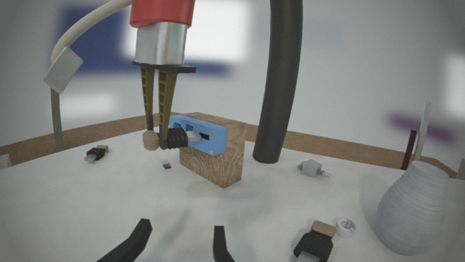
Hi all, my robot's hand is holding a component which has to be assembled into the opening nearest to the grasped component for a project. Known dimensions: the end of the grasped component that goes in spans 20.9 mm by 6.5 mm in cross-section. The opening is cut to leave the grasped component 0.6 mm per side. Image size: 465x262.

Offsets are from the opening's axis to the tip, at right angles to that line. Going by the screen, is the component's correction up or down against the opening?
The correction is down on the screen.
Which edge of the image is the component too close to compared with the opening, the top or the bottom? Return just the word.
top
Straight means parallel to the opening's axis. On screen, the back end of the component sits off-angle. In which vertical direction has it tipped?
Up
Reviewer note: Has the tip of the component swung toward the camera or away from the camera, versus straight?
The tip has swung 17° toward the camera.
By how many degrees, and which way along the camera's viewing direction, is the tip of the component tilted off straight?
17° toward the camera
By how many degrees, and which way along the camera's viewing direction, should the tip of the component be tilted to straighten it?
17° away from the camera
